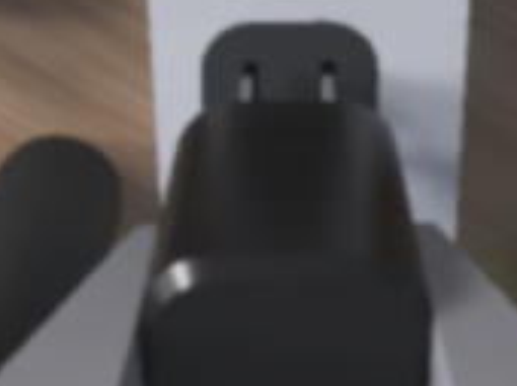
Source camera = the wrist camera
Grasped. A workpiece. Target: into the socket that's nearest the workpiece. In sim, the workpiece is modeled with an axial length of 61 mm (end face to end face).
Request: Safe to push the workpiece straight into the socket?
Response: Yes. It's lined up and straight, so push it straight in.
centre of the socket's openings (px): (290, 110)
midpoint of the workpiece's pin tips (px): (287, 123)
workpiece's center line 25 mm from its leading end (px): (287, 200)
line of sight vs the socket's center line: 25 deg
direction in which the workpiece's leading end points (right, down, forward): [-0.03, -0.37, 0.93]
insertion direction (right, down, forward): [-0.03, -0.37, 0.93]
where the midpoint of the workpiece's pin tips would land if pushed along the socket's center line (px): (287, 111)
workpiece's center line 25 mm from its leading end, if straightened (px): (287, 200)
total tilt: 0 deg
